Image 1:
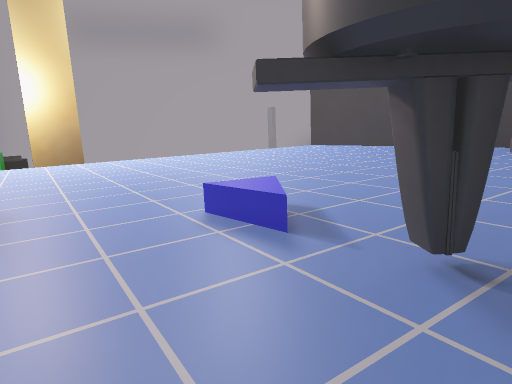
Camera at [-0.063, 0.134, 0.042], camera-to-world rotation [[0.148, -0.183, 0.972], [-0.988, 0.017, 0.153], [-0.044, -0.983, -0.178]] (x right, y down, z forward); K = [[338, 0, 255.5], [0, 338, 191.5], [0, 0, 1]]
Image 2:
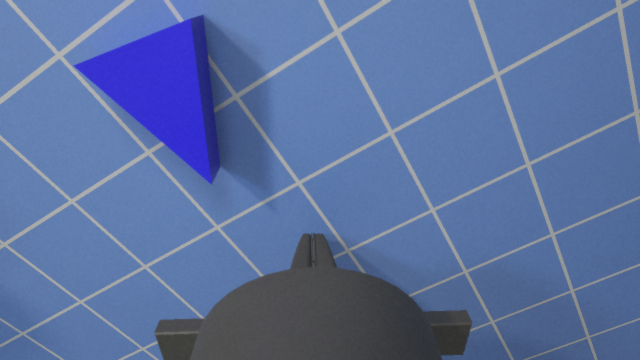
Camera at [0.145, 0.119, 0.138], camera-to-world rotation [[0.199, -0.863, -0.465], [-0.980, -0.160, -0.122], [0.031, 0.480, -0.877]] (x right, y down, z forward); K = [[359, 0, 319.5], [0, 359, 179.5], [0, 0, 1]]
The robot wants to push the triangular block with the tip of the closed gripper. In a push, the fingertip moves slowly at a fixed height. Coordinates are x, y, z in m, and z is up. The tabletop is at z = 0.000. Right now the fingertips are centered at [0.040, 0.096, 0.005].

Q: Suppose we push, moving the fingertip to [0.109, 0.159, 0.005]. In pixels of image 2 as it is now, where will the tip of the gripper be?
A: [178, 70]

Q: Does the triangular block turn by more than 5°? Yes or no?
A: No

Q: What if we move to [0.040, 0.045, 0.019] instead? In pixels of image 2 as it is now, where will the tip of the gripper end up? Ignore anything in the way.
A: [425, 279]

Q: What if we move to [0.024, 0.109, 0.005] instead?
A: [280, 266]
